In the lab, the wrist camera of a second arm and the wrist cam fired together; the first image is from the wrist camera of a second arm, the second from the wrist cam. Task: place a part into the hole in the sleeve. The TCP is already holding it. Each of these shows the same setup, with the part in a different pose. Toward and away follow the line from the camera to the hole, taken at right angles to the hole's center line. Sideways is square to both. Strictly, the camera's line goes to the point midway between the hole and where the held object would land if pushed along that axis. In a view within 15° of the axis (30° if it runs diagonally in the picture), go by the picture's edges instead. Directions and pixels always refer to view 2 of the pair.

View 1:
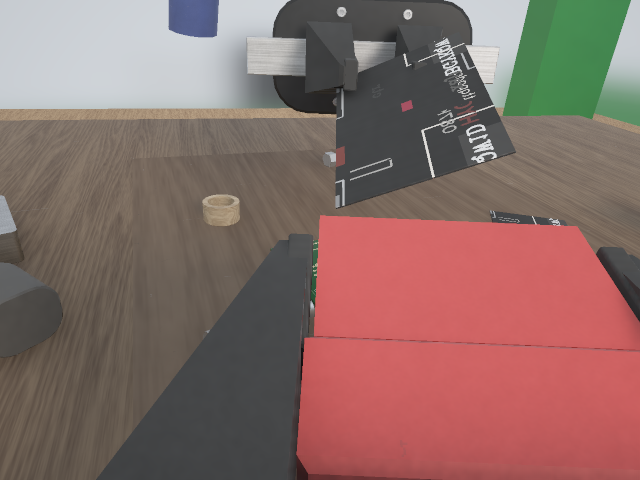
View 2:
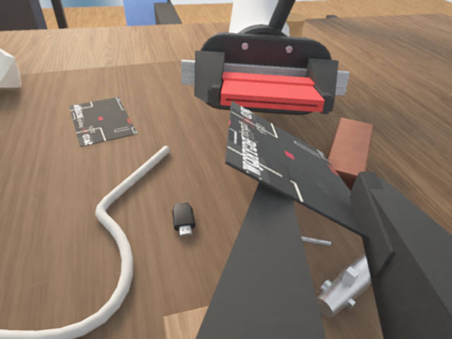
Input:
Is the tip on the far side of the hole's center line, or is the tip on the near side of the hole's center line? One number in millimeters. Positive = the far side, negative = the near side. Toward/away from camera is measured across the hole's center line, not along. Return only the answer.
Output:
+4.8
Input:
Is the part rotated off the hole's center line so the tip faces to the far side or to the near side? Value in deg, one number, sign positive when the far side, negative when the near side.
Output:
+5
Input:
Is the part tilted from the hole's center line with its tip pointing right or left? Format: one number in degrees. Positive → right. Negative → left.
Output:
-2
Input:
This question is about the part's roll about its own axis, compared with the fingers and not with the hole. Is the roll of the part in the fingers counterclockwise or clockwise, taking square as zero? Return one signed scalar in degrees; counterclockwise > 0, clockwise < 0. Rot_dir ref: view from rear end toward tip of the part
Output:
-26
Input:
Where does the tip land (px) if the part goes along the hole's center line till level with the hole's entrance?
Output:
[272, 110]
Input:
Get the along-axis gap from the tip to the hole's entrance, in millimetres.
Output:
29.9

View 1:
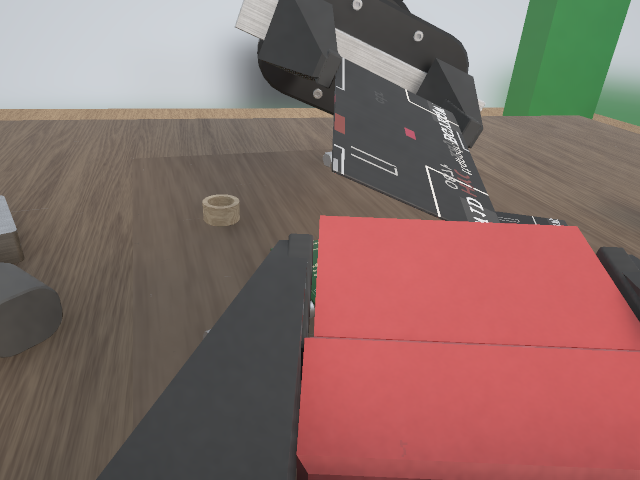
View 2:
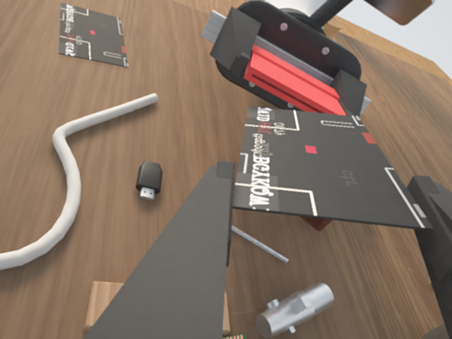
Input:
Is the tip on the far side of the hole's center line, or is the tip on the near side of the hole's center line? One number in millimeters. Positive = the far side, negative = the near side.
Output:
+3.3
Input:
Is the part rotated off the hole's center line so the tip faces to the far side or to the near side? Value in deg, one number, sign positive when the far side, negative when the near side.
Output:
0
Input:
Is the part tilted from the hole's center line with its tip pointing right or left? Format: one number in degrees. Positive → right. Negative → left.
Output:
0
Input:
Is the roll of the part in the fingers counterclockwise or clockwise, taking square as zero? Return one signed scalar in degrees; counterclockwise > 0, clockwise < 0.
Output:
0
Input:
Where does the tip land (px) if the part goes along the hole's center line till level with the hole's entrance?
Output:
[300, 105]
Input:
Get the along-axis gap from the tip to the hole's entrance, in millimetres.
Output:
10.7

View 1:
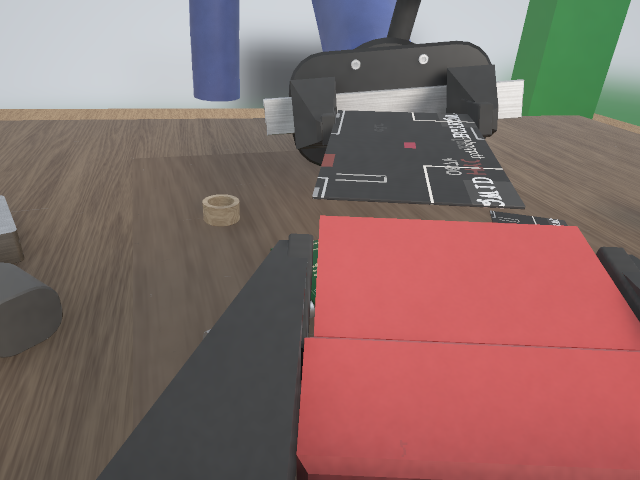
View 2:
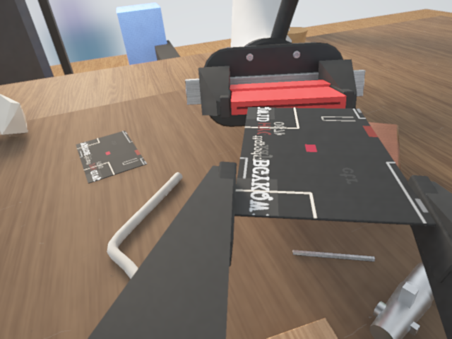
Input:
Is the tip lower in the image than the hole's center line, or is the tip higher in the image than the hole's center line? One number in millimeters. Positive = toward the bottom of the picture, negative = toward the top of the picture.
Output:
-0.7
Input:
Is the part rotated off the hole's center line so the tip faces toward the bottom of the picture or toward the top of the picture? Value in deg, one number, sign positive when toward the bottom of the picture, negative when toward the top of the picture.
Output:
-9
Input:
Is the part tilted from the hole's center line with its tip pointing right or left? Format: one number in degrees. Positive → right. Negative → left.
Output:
+4
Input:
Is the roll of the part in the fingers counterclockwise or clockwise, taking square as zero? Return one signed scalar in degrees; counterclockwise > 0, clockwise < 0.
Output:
+5
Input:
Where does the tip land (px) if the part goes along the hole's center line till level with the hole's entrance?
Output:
[298, 104]
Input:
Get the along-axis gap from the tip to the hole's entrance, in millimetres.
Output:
11.4

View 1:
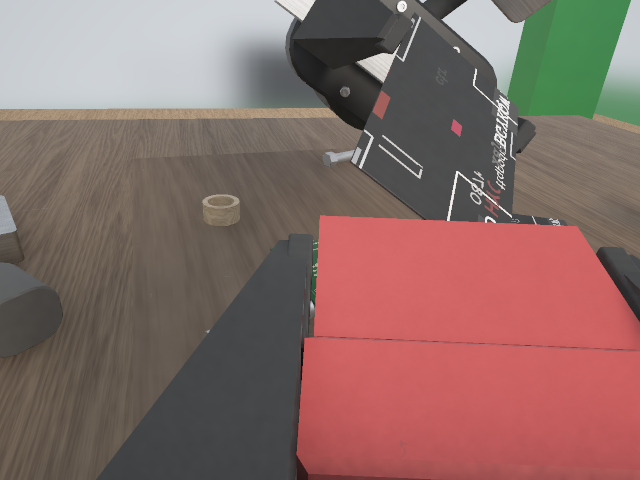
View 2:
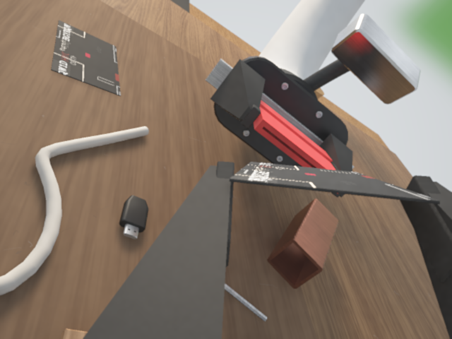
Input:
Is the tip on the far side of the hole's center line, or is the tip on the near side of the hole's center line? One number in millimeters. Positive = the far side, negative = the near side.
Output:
+2.4
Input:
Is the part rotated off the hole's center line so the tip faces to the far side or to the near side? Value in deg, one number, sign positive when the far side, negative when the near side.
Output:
+18
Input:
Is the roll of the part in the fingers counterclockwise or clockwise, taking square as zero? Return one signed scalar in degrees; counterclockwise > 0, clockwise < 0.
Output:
-1
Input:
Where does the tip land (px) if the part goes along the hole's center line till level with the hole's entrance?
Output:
[300, 163]
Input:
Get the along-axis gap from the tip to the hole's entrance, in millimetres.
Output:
6.3

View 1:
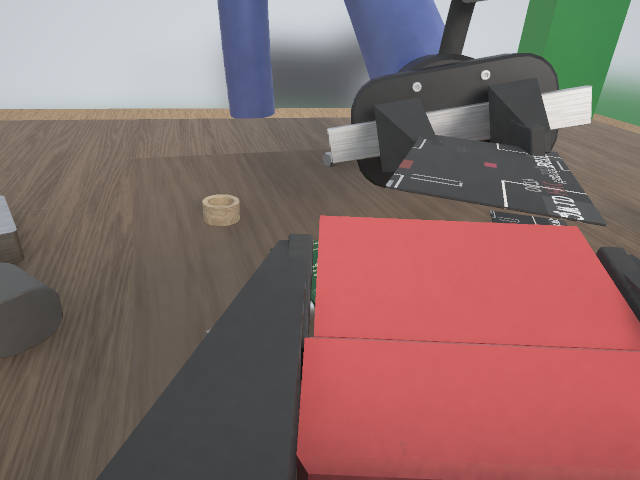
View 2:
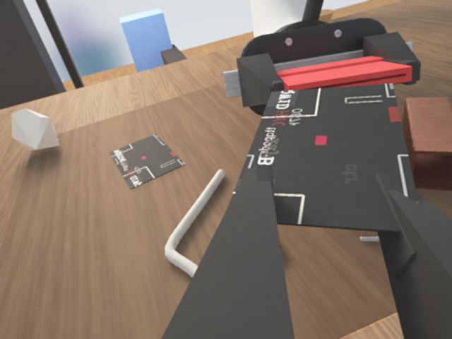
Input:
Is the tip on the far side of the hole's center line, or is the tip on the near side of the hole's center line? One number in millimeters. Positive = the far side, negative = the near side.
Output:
-11.4
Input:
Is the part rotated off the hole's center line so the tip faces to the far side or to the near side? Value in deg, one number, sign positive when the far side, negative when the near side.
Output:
+6
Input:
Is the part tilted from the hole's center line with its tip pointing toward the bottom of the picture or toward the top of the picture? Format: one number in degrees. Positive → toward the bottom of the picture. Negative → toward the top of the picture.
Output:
-22
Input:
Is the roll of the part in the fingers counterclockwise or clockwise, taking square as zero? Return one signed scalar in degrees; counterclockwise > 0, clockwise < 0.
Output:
+15
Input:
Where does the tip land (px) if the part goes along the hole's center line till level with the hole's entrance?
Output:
[322, 85]
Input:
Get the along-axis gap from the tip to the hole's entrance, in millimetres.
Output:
10.9

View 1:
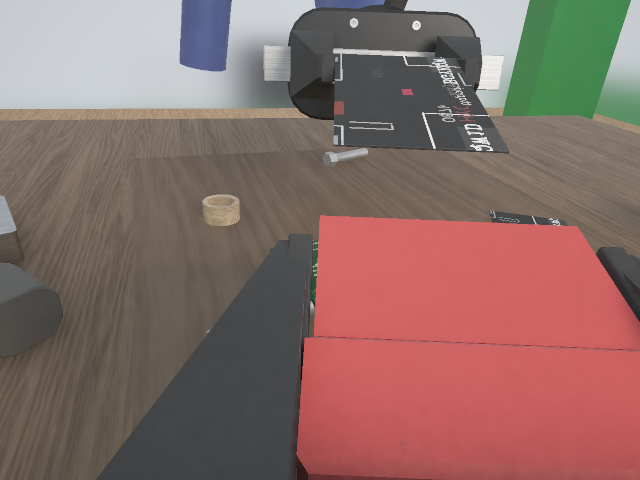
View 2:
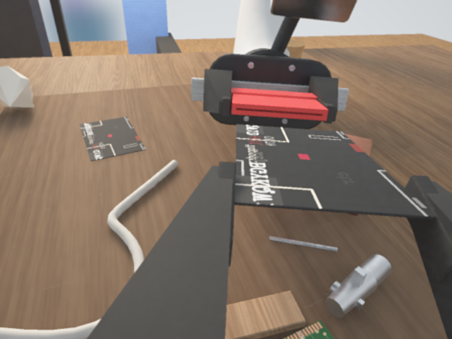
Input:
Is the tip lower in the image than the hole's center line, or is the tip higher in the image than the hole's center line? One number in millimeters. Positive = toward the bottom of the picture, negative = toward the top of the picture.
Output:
0.0
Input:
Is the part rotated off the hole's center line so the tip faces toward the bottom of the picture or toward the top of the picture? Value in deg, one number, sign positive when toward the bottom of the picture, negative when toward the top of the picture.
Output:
0
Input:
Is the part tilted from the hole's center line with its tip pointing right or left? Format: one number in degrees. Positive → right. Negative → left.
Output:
0
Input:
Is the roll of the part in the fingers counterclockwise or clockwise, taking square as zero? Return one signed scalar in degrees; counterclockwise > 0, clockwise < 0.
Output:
0
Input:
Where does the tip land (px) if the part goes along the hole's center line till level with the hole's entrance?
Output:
[279, 111]
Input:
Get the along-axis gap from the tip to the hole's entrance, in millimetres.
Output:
41.3
